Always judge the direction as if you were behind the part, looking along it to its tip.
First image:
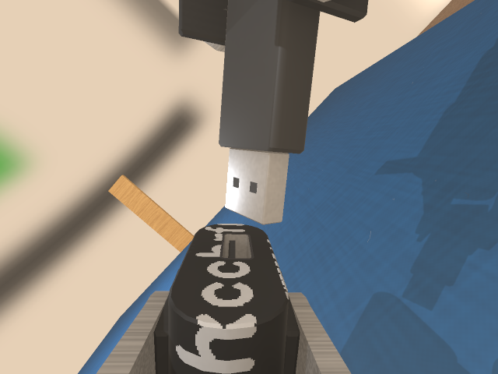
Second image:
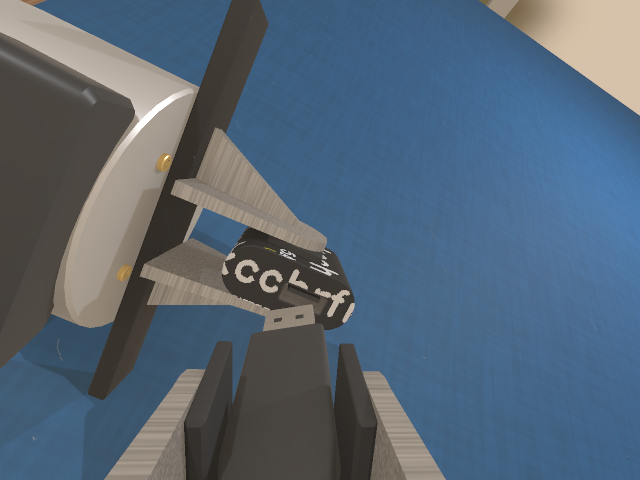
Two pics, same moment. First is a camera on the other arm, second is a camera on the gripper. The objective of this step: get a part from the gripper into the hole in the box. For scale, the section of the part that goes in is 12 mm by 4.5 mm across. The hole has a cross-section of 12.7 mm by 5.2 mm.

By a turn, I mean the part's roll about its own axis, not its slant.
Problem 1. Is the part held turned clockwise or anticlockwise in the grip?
anticlockwise
